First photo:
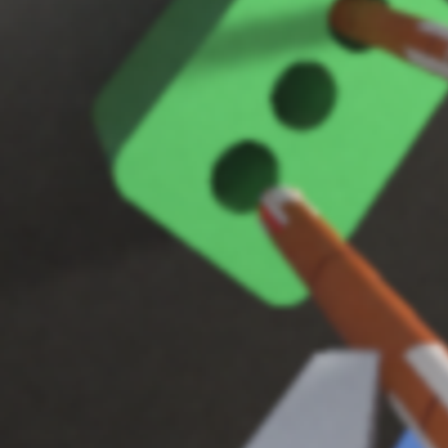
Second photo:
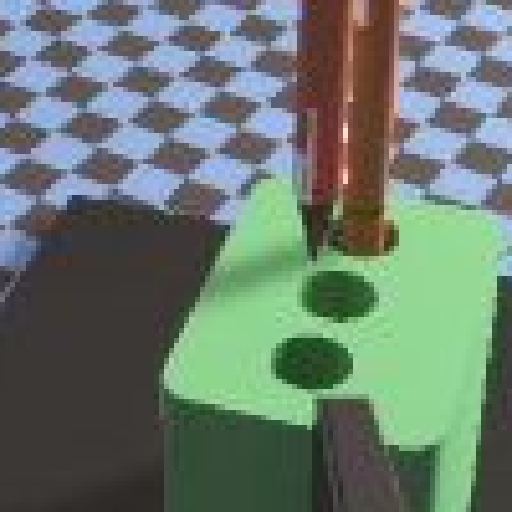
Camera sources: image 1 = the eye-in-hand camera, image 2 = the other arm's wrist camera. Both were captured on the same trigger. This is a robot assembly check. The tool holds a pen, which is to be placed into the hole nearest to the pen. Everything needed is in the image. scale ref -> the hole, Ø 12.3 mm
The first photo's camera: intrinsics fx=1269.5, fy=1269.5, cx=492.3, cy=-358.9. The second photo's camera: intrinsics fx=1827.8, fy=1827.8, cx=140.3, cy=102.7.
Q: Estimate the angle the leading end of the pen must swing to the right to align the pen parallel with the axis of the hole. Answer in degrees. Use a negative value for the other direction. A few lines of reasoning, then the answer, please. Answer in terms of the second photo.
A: Leading end at x=313, y=261
30 mm back along its center line: x=323, y=82
If it were straight, that would be at x=323, y=82
The difference has a component of 0.0 px to the right
At about 7.59 px/mm, that's 0.0 / 7.59 = 0.0 mm
Its rear end leans asin(0.0 / 30) = 0° that way
Final answer: 0
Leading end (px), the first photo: x=265, y=193
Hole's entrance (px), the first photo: x=245, y=176
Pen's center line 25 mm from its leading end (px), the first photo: x=299, y=233
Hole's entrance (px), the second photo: x=311, y=362
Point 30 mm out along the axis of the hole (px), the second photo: x=320, y=195
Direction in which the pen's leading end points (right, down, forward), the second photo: [0.01, 0.84, 0.54]
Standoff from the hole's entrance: 17.8 mm
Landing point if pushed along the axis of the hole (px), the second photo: x=308, y=357
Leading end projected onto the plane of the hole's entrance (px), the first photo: x=245, y=169
